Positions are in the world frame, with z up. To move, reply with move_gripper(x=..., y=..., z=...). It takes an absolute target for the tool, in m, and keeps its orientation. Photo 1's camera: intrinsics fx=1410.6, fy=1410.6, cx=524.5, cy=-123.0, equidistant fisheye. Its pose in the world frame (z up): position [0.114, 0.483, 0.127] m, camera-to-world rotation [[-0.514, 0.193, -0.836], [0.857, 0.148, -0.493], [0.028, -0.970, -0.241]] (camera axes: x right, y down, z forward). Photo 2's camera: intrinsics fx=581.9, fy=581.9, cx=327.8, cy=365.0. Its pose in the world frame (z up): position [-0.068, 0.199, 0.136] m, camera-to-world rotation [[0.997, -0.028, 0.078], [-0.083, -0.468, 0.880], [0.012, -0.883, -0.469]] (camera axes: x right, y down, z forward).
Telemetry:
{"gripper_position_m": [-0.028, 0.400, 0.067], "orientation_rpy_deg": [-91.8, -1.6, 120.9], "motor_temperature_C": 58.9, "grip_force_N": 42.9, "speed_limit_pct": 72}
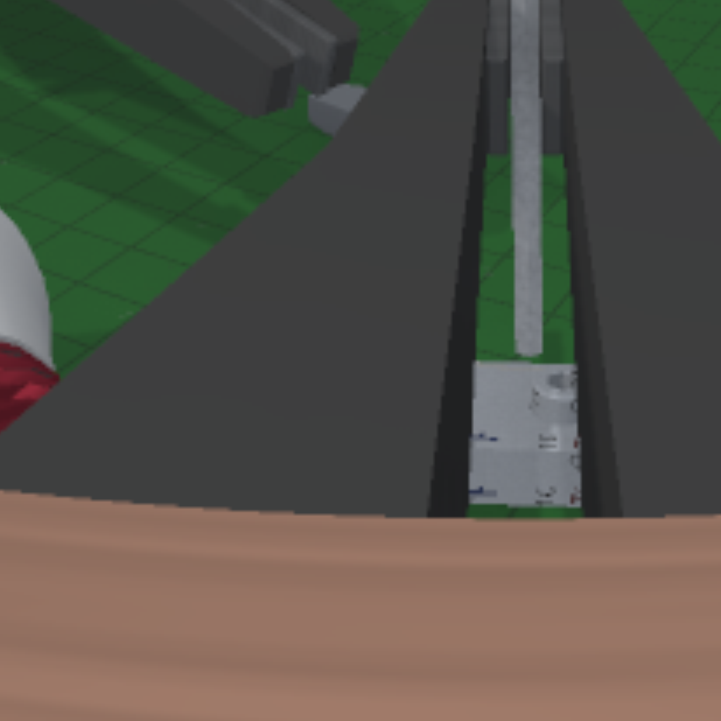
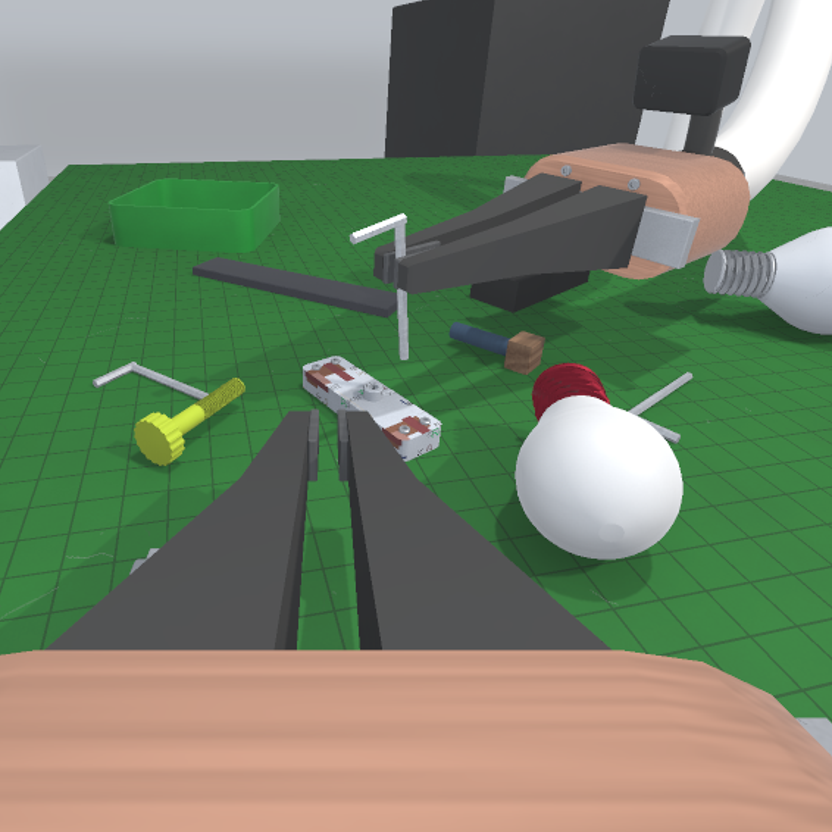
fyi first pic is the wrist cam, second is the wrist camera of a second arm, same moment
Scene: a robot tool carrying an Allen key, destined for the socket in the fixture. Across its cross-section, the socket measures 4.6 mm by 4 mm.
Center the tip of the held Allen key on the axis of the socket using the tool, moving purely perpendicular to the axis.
move_gripper(x=-0.040, y=0.398, z=0.067)
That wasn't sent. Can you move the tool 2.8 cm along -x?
move_gripper(x=-0.056, y=0.400, z=0.067)
